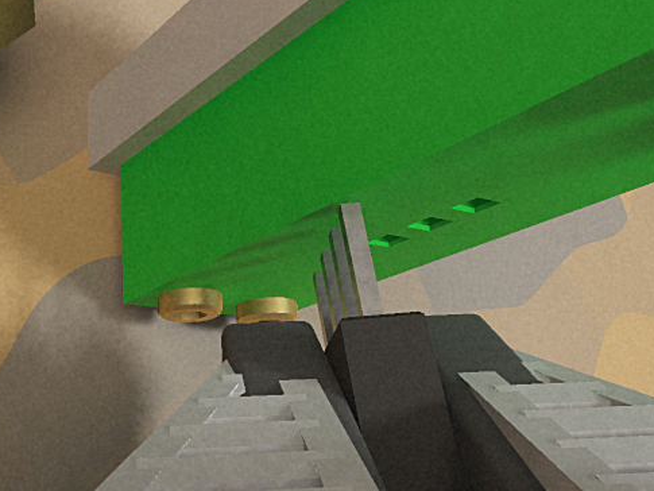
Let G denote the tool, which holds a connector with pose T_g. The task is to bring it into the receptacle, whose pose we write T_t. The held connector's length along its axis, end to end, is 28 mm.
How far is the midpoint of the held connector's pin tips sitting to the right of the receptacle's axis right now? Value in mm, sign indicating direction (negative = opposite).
-6.5
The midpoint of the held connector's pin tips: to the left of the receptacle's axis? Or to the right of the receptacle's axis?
Left
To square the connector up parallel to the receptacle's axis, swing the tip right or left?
Right
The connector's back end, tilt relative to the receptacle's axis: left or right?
Right
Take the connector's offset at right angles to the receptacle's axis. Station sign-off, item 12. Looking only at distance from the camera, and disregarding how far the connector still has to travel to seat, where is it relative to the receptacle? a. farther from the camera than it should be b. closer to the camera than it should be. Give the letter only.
b
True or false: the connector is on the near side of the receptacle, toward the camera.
True
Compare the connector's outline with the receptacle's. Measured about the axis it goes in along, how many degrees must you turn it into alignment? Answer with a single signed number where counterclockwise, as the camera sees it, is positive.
-31.3 degrees
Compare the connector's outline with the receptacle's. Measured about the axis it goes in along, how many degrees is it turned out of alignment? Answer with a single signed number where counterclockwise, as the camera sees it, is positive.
+31.3 degrees
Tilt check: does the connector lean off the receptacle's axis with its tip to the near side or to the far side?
Far side
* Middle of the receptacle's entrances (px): (408, 232)
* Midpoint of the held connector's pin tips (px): (333, 243)
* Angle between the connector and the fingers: 50.4 deg
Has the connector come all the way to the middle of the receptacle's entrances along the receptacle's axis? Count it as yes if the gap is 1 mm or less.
Yes
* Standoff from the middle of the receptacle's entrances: 0.8 mm
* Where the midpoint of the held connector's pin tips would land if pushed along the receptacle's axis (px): (332, 234)
